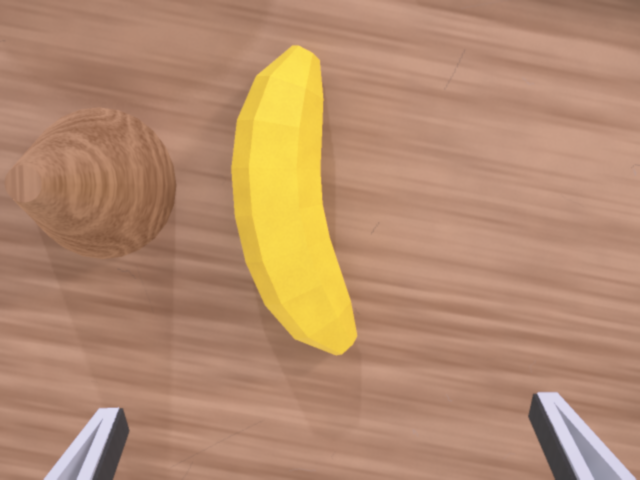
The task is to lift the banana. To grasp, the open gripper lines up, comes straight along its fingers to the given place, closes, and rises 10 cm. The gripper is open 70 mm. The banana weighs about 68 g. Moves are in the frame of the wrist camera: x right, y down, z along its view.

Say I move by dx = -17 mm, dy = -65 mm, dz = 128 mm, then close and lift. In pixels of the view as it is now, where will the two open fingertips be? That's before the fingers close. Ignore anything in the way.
[194, 155] and [368, 148]

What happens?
It's held firmly, and lifts cleanly.

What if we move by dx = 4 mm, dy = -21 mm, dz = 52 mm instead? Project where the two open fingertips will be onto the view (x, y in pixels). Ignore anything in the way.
[210, 277] and [472, 268]

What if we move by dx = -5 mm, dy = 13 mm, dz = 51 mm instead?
[174, 406] and [440, 397]

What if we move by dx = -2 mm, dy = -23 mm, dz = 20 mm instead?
[148, 279] and [482, 267]

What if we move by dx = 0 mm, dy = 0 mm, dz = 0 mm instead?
[129, 419] and [532, 404]

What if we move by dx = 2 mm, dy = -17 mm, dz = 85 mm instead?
[223, 284] and [439, 276]
